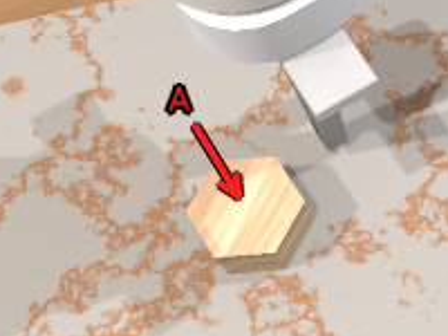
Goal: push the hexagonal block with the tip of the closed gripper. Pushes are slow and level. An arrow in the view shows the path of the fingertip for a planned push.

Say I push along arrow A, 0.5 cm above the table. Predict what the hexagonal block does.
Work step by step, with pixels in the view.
The push goes from [195, 126] to [238, 195].
In the view, it goes mostly down.
The center of mass is at [251, 215]. Projected to the push's height, it's at [255, 221].
The push's line passes through the center of mass.
Pushing down, through the center of mass, slides it with almost no turn.
Answer: It slides along with almost no turn.
